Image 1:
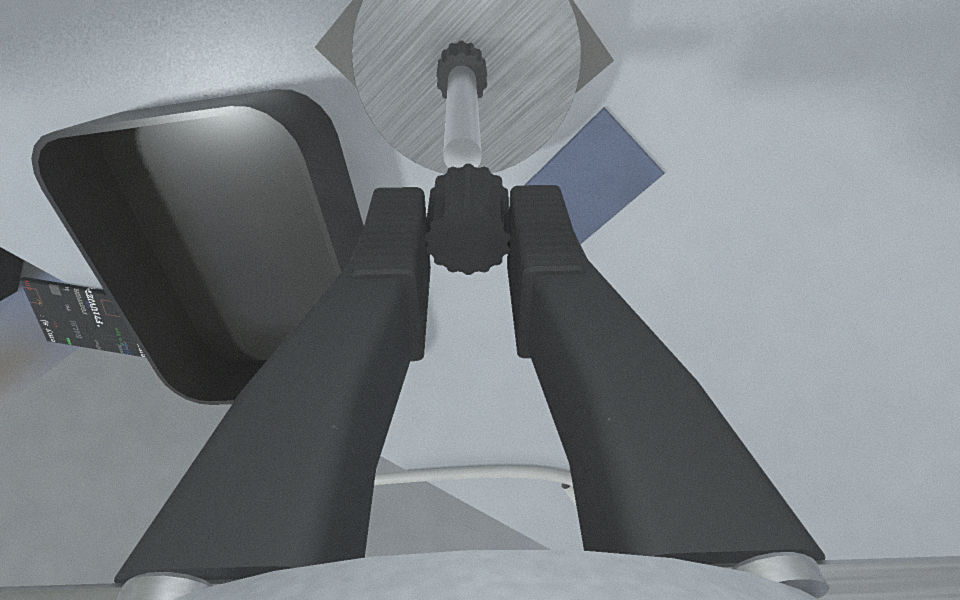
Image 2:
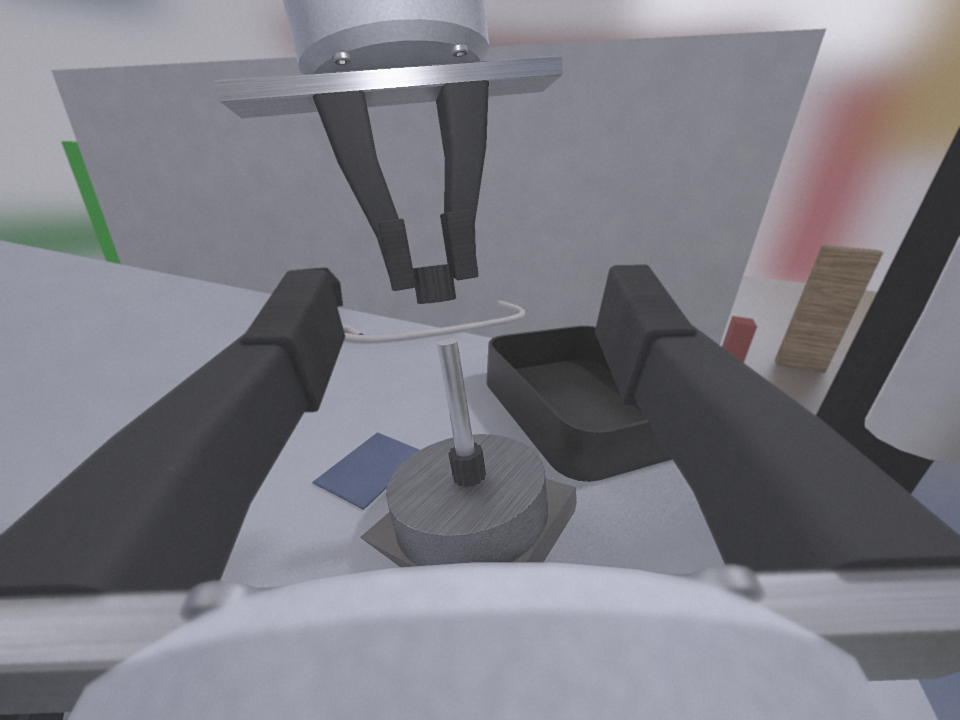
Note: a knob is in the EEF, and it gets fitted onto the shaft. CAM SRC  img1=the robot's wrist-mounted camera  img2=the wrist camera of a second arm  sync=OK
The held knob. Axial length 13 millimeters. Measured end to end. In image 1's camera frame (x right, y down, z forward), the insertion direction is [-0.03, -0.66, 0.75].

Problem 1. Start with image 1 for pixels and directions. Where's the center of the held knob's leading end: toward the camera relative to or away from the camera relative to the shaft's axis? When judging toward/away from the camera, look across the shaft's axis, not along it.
away

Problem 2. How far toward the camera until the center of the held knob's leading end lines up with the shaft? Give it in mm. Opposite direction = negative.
0.9

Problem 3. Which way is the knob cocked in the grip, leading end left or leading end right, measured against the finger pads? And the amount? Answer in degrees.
right, 2°

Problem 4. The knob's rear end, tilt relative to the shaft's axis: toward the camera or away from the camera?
away
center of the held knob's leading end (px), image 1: (469, 198)
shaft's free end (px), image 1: (462, 156)
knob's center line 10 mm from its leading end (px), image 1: (468, 231)
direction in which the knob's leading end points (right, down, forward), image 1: [0.01, -0.74, 0.68]
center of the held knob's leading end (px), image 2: (436, 301)
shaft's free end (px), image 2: (447, 341)
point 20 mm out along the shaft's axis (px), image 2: (438, 292)
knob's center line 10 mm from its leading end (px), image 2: (433, 275)
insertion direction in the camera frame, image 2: [0.13, 0.93, 0.34]
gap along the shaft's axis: 16.8 mm
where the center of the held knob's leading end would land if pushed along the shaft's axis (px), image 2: (443, 341)
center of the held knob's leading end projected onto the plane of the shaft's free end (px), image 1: (468, 160)
